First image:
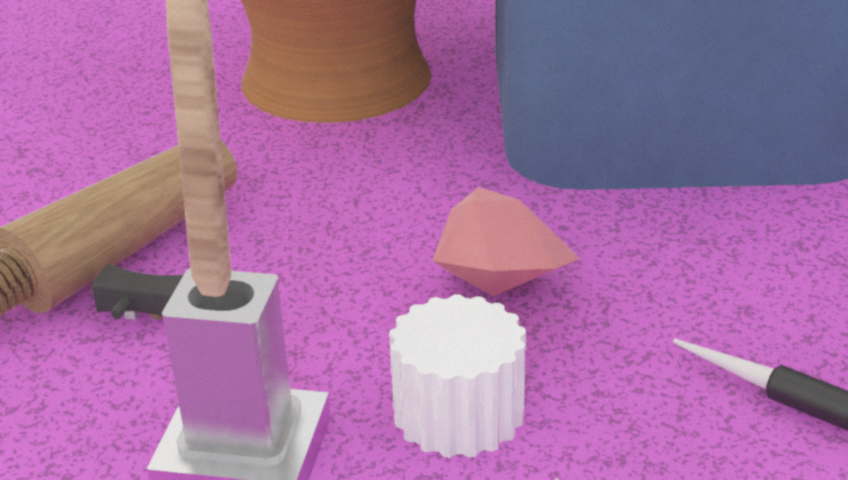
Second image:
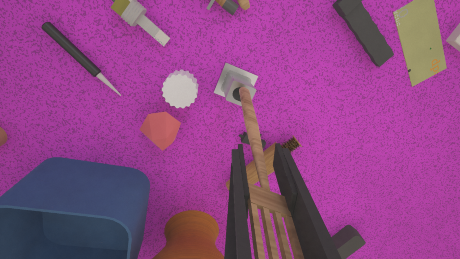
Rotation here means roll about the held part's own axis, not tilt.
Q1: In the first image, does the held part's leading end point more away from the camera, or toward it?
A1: away
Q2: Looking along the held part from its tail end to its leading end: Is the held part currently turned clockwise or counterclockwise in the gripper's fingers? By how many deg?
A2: 28.2° clockwise
